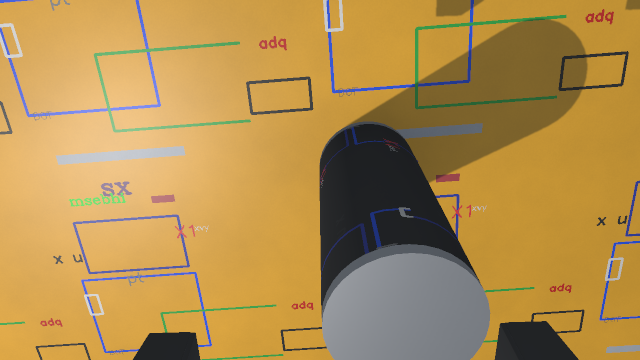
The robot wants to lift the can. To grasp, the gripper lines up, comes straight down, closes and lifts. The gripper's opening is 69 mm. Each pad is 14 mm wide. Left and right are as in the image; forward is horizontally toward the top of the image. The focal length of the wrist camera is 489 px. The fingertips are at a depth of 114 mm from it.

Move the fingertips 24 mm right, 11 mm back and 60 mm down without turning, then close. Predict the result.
It's held firmly, and lifts cleanly.

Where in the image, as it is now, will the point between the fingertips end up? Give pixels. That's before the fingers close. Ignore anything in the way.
[405, 253]

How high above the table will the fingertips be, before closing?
109 mm
